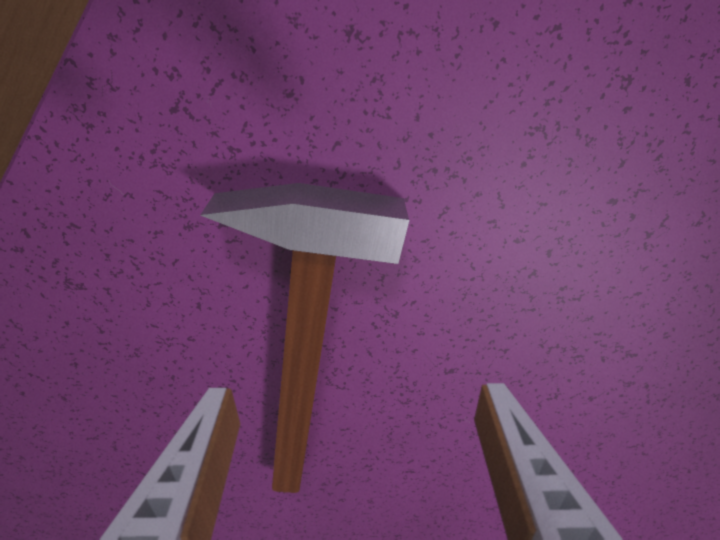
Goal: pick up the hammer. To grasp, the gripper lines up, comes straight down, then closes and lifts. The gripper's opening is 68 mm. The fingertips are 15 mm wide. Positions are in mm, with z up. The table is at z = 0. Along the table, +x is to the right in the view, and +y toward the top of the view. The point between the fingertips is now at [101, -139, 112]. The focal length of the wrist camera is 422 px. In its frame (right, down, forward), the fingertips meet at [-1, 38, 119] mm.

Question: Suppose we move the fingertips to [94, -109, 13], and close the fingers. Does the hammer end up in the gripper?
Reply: No
